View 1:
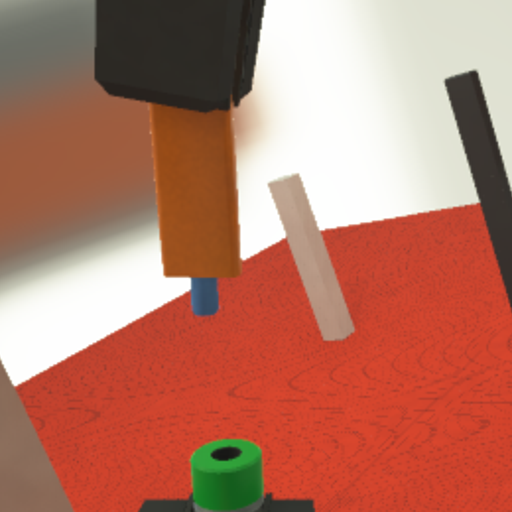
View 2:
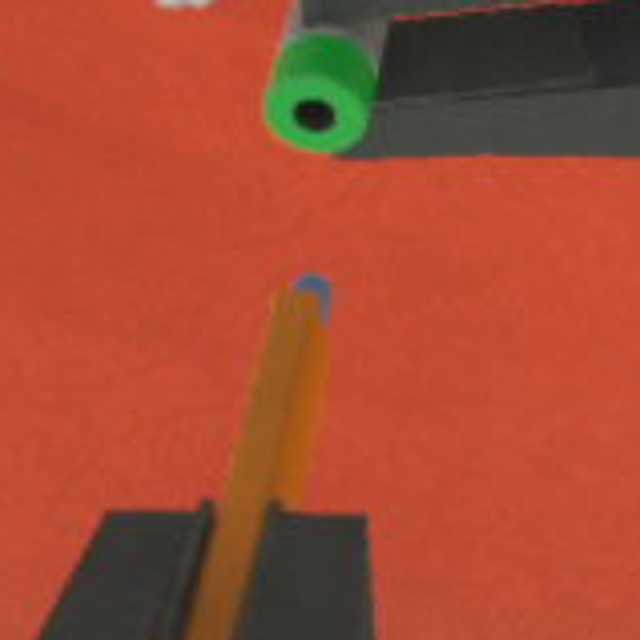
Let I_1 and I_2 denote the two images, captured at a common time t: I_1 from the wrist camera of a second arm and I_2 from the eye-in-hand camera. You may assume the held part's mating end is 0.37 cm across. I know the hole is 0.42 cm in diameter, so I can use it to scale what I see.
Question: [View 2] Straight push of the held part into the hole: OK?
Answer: No. Move the held part 3.8 mm left. Then push it straight in.
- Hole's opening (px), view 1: (226, 453)
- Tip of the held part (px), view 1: (205, 312)
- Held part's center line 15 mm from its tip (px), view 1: (198, 206)
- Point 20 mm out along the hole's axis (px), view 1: (218, 327)
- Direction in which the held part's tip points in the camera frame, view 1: [0.00, 0.96, 0.27]
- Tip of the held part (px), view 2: (312, 286)
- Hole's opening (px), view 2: (314, 115)
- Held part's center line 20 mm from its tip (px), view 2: (271, 462)
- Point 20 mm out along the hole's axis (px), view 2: (277, 253)
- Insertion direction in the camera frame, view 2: [0.01, -0.61, 0.79]
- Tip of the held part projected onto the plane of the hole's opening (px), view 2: (352, 120)
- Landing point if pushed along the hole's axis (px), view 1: (216, 465)
